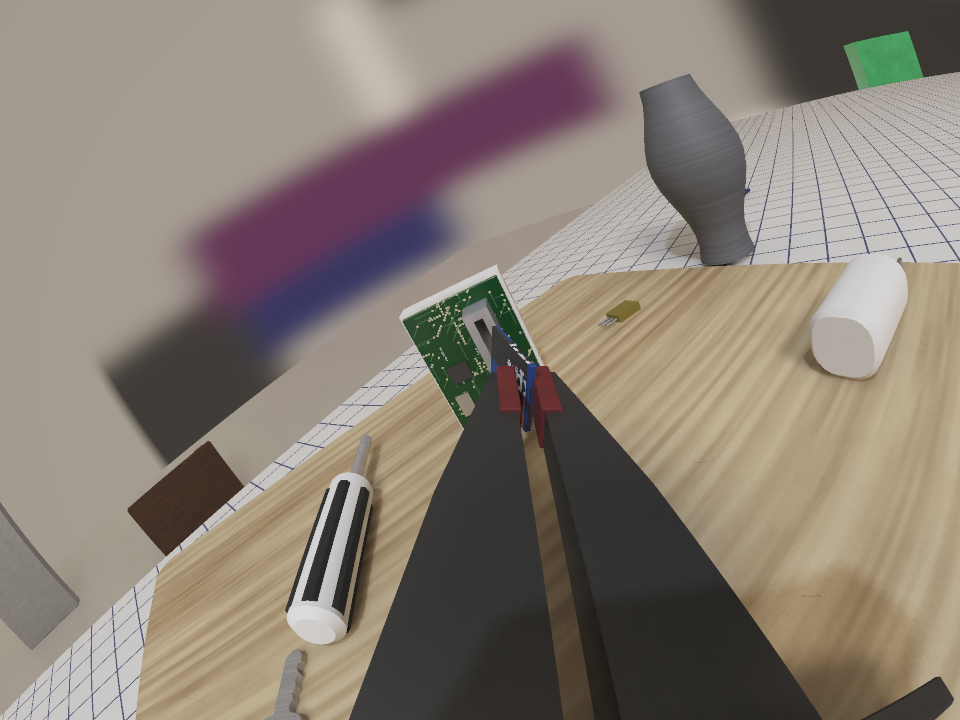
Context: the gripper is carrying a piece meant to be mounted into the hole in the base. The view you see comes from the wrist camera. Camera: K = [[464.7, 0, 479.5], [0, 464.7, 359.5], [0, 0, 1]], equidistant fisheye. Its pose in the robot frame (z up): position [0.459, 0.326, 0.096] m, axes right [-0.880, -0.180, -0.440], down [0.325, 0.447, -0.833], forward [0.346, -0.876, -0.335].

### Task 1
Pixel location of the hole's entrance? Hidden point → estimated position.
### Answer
x=492, y=349
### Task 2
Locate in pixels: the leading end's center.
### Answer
x=493, y=355
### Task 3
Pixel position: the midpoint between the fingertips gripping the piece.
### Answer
x=522, y=383
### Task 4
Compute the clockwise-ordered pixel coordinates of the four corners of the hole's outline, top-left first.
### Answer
x=473, y=322, x=482, y=318, x=511, y=374, x=502, y=378
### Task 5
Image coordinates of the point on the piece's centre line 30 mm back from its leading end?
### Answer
x=528, y=397
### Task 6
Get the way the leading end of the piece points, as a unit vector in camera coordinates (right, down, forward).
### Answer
[-0.34, -0.44, 0.83]
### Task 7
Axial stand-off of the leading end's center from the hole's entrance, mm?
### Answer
7.5 mm
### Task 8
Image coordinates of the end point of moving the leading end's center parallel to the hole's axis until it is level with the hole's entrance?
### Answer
x=493, y=348
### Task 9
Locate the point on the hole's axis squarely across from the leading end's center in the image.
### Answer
x=493, y=356
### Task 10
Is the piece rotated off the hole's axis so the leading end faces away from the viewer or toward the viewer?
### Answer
Toward
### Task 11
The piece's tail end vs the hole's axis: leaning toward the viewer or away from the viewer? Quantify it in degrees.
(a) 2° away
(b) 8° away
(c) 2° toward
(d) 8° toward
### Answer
b
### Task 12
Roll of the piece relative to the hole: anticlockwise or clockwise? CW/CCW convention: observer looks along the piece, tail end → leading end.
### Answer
Clockwise
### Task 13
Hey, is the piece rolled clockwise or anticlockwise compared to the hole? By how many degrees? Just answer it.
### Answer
Clockwise, 26°
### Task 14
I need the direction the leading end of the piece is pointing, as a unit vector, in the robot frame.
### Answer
[0.44, -0.86, 0.24]
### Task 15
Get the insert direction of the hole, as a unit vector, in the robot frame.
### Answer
[0.20, -0.98, 0.00]
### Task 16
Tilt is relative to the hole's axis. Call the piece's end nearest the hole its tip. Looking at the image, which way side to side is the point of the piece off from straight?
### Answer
Left
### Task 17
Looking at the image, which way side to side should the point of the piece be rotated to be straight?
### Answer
Right
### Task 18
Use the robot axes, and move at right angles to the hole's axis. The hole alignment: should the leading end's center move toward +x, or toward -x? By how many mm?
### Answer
+x, 0.2 mm
